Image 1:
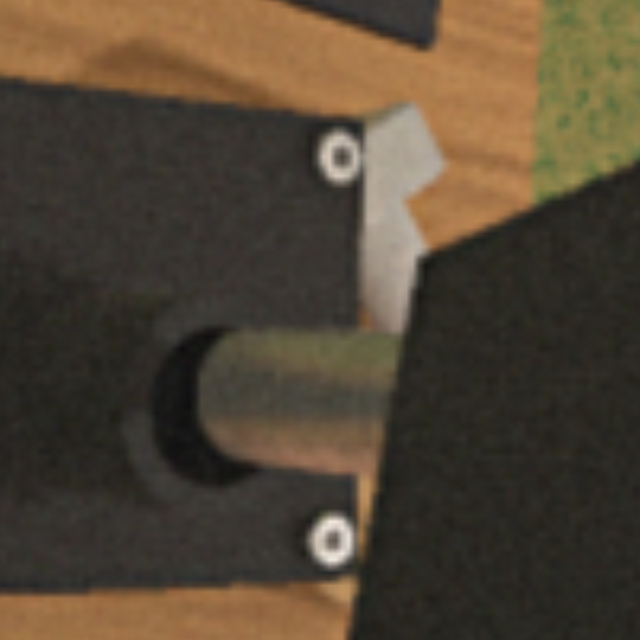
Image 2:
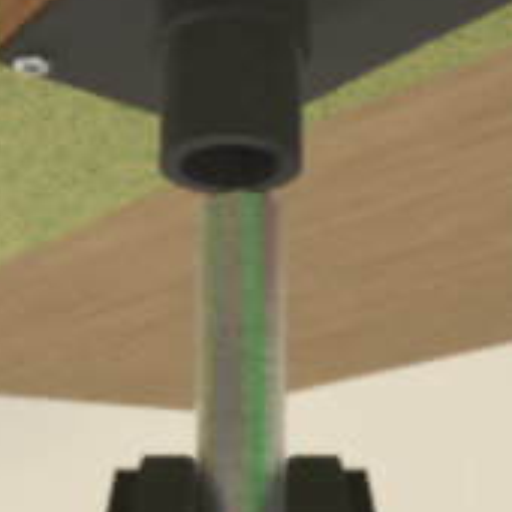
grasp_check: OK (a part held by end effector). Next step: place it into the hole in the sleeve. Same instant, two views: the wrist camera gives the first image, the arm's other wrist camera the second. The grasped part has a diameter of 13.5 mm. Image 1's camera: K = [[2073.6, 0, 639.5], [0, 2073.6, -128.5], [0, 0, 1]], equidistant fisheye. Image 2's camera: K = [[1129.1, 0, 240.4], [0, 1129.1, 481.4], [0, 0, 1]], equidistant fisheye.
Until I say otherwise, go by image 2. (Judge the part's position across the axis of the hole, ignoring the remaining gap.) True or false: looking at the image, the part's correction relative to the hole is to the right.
False
